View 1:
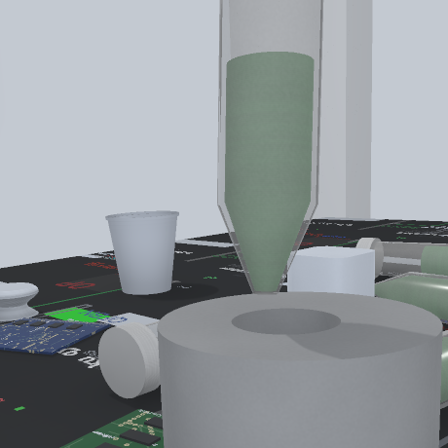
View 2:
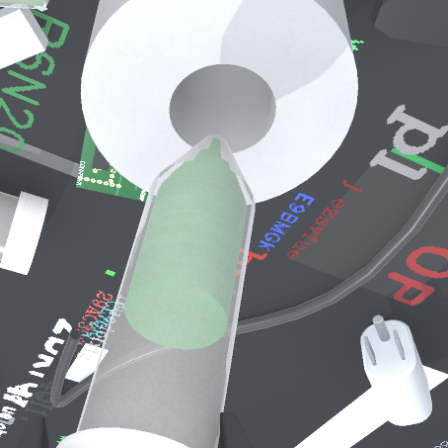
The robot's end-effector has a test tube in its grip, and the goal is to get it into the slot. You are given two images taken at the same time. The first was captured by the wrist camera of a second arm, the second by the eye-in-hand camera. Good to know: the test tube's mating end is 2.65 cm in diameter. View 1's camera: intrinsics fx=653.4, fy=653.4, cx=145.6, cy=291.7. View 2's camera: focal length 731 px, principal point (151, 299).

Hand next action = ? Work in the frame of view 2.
Swing the test tube's tail end 7° right, pivoting on its leading end. Move the test tube 2 mm right and 6 mm to the near side. Then guide it straight in.
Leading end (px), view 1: (265, 293)
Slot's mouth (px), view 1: (285, 320)
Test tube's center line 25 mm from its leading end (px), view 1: (267, 200)
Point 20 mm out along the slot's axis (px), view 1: (284, 245)
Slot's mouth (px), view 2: (222, 111)
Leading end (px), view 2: (214, 144)
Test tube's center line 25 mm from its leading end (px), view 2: (200, 207)
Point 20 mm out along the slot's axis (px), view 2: (221, 159)
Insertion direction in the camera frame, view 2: [0.07, -0.76, 0.65]
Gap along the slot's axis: 7 mm
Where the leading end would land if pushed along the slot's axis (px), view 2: (215, 129)
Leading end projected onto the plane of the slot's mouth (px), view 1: (265, 317)
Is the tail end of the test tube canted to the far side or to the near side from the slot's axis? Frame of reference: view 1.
Far side
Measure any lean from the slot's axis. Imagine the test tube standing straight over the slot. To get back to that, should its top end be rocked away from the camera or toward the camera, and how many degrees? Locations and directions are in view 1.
Toward the camera, 7 degrees.
